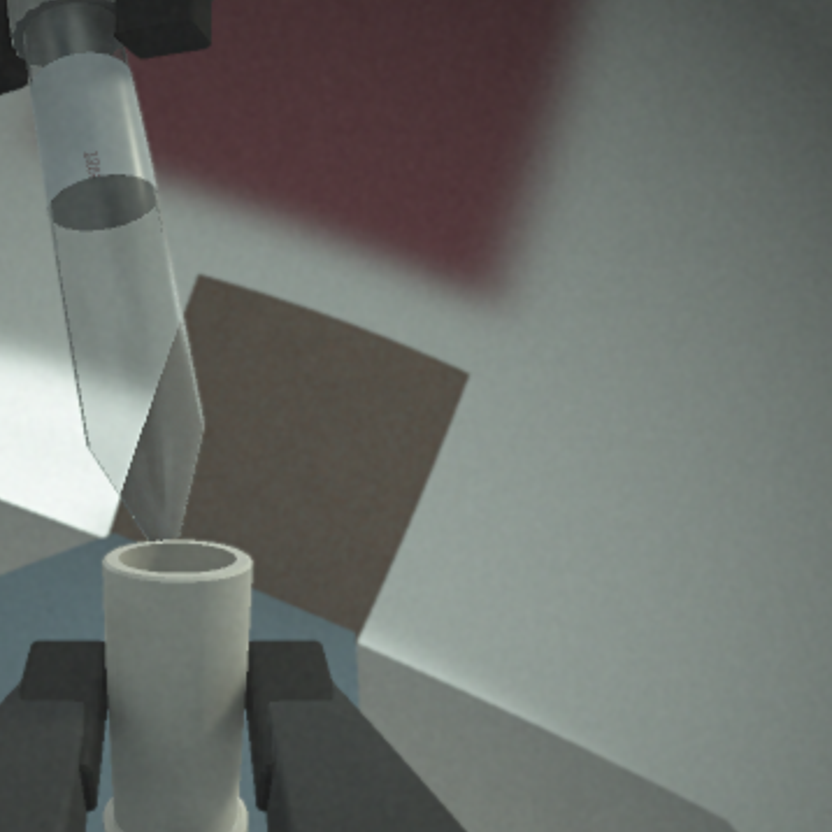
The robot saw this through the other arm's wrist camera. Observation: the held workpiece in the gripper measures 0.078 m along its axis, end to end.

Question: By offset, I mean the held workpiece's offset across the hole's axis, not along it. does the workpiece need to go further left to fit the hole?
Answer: no
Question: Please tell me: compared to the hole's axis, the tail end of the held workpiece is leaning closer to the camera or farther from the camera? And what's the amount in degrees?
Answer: Farther, 15 degrees
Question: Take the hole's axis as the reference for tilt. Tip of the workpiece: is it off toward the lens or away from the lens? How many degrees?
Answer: Toward the lens, 15°
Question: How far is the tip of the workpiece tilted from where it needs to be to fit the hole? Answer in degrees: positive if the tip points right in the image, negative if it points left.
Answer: +10°
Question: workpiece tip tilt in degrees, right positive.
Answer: 10
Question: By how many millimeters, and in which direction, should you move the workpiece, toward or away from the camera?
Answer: 8.7 mm away from the camera
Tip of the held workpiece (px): x=164, y=540
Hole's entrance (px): x=177, y=556
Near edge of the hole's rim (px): x=178, y=573
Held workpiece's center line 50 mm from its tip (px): x=89, y=129
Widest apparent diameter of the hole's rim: 118 px
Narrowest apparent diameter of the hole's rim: 30 px
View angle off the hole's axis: 75 degrees
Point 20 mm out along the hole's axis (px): x=178, y=381
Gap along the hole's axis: 4.0 mm
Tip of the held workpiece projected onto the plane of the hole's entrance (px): x=164, y=578
